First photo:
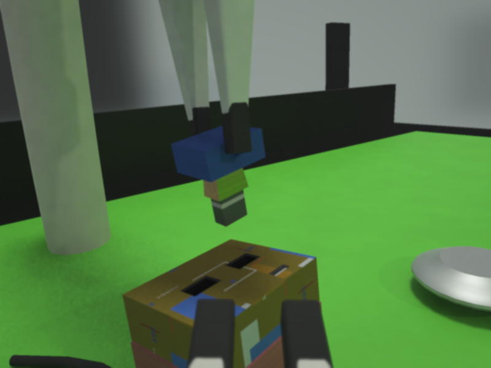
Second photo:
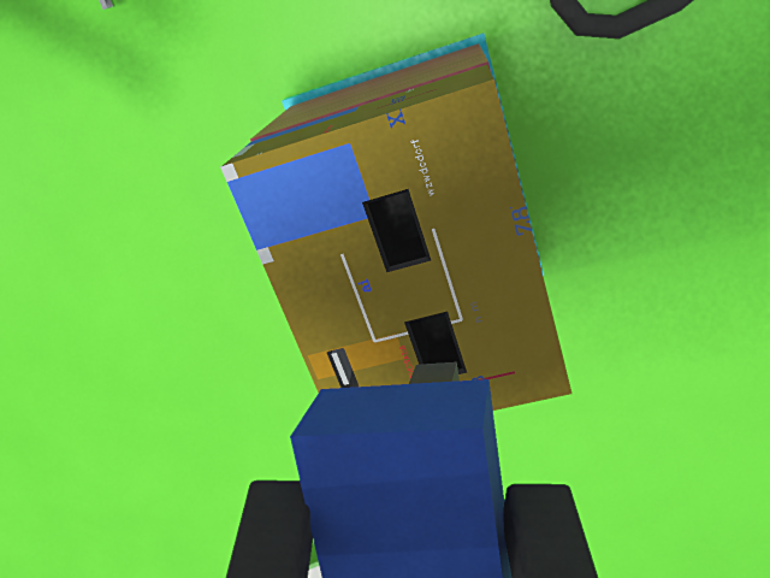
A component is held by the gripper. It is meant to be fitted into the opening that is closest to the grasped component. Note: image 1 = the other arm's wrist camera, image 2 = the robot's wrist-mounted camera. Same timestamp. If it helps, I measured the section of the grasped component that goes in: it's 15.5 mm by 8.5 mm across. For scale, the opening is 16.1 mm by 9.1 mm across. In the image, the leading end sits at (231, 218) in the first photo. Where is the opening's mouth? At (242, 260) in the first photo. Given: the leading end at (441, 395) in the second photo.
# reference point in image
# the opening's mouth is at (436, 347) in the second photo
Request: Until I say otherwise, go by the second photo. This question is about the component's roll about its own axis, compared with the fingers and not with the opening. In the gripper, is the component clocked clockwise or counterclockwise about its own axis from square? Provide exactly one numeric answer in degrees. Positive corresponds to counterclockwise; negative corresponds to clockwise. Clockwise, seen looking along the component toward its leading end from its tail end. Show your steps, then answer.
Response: Across its leading end, its midline runs from (423, 396) to (460, 394)
Square in the fingers, that would run from (422, 393) to (461, 397)
So it's rolled about 10° counterclockwise
=> 10
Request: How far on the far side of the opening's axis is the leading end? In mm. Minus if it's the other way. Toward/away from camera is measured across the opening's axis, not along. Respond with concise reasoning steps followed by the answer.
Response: The second photo: leading end at (441, 395), opening at (436, 347)
The first photo: leading end at (231, 218), opening at (242, 260)
Let g be the gap along the axis, d the offset away from the second photo's camera, and s the offset to the right in the second photo
s ≈ 1.5 mm
In the second photo it looks 10.0 mm out along the axis: 0.51 g + 0.86 d - 0.01 s = 10.0
In the first photo it looks 22.4 mm out along the axis: 0.91 g + 0.2 d + 0.35 s = 22.4
Solving: g = 24.7 mm, d = -3.0 mm
=> -3.0
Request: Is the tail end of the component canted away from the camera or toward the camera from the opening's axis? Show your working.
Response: If it were straight, the component would be seen about 34° from end-on
It's seen about 28° from end-on
Its tail end leans 34 - 28 = 6° toward the camera, so its leading end points away from the camera
=> Toward
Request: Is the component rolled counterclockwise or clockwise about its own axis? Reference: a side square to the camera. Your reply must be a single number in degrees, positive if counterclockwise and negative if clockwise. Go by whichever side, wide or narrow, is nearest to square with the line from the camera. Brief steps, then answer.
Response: Across its leading end, its midline runs from (423, 396) to (460, 394)
Square to the camera, that would run from (423, 390) to (460, 401)
So it's rolled about 21° counterclockwise
=> 21
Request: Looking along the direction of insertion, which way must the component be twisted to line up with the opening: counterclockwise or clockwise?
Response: counterclockwise
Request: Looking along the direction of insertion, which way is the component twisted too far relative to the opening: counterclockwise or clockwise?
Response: clockwise
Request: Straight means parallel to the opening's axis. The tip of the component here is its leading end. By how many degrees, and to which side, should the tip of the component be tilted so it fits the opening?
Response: 7° to the left
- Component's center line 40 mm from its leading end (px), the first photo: (218, 147)
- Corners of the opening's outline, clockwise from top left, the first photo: (226, 264), (246, 253), (258, 256), (239, 268)
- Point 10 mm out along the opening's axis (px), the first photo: (240, 243)
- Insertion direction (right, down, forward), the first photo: [0.11, 0.97, 0.22]
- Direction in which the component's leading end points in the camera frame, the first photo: [0.15, 0.91, 0.38]
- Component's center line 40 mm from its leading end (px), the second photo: (409, 515)
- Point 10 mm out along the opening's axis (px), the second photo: (435, 369)
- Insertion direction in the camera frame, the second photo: [0.08, -0.43, 0.90]
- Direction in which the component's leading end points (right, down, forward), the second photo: [0.20, -0.31, 0.93]
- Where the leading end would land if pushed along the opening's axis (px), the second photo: (442, 337)
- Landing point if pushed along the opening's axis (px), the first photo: (237, 261)
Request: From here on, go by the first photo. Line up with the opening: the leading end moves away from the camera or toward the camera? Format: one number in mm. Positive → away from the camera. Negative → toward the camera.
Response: 0.1
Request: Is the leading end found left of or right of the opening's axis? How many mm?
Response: Left, 3.2 mm
